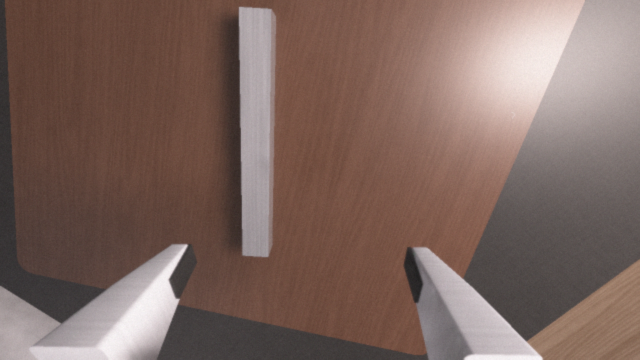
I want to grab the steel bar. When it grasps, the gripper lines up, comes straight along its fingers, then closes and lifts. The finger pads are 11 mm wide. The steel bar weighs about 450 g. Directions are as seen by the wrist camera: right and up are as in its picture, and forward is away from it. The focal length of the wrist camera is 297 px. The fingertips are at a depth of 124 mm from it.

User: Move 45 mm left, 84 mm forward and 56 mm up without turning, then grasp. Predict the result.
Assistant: It's held firmly, and lifts cleanly.

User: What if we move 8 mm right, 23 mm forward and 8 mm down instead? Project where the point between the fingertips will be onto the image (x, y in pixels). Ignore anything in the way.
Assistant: [318, 260]

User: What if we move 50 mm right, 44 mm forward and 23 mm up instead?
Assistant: [392, 194]

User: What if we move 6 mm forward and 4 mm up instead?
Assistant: [300, 242]

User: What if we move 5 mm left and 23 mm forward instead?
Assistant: [293, 242]
